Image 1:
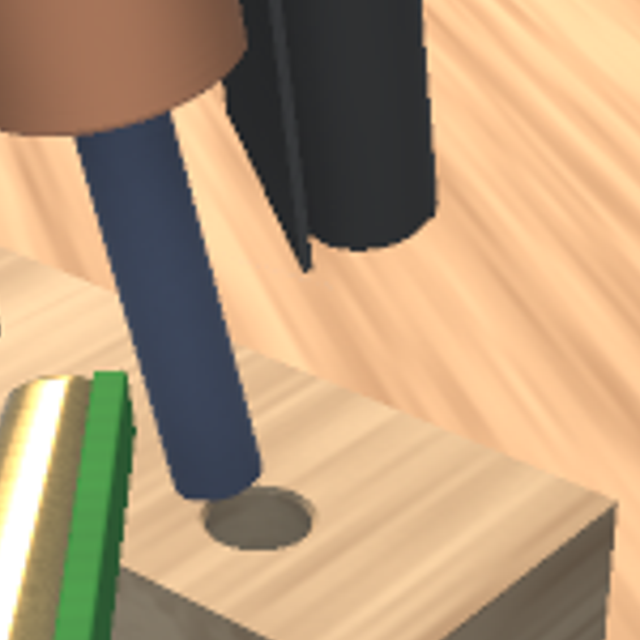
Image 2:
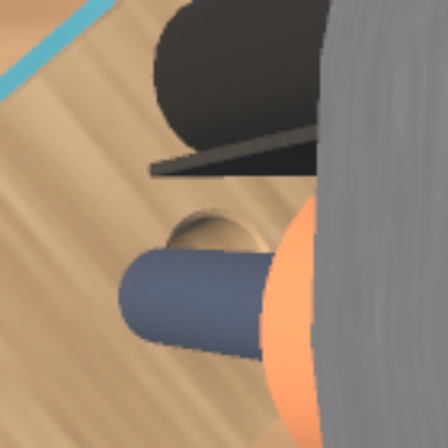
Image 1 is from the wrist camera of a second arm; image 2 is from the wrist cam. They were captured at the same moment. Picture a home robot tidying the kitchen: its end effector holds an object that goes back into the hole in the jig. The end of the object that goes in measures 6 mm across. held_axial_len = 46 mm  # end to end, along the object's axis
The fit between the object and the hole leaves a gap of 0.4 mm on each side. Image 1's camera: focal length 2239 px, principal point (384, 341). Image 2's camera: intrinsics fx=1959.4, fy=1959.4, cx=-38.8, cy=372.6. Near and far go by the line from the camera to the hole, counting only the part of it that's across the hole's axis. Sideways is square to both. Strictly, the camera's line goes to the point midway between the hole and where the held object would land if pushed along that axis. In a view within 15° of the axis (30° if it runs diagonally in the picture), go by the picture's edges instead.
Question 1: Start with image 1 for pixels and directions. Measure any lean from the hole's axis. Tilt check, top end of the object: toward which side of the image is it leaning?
Left

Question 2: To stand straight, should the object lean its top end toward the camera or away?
away

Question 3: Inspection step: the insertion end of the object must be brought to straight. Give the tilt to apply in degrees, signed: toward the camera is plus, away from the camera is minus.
2°

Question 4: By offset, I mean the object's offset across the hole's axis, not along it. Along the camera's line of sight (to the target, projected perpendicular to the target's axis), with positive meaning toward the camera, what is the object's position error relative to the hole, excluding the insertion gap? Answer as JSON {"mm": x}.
{"mm": -3.9}

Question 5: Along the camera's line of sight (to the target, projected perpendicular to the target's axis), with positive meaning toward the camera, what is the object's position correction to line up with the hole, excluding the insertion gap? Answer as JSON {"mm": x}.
{"mm": 3.9}
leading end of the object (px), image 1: (217, 474)
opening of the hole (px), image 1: (258, 517)
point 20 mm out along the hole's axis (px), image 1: (259, 238)
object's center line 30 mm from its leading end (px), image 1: (105, 62)
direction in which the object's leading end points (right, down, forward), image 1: [0.18, 0.84, 0.52]
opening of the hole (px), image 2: (218, 267)
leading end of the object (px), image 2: (163, 295)
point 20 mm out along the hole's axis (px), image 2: (380, 198)
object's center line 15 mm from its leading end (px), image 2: (276, 308)
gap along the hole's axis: 0.8 mm
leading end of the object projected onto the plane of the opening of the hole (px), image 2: (157, 297)
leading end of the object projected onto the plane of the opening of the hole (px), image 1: (217, 484)
